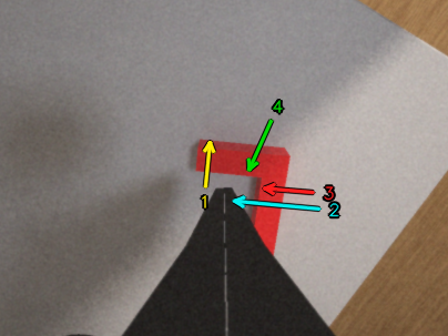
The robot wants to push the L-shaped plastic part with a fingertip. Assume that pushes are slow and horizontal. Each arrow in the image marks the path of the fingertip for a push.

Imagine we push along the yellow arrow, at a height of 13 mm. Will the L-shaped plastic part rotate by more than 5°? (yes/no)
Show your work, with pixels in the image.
The push goes from [205, 186] to [210, 142].
In the image, it goes mostly up.
The center of mass is at [254, 185].
The push's line passes left of the center of mass.
Pushing up, left of the center of mass, turns it clockwise.
Answer: yes
